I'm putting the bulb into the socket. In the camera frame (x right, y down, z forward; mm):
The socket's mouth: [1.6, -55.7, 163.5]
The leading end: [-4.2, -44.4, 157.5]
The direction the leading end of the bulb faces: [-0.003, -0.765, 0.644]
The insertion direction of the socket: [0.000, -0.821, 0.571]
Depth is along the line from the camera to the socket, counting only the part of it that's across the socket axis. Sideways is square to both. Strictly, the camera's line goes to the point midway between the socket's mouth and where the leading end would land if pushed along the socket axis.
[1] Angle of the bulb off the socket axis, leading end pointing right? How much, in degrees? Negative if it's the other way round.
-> 0
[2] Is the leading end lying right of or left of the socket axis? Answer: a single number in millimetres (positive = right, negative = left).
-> -5.8
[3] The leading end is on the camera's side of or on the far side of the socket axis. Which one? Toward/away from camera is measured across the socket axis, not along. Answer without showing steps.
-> far side
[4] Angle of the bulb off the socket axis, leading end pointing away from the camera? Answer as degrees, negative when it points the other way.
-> 5
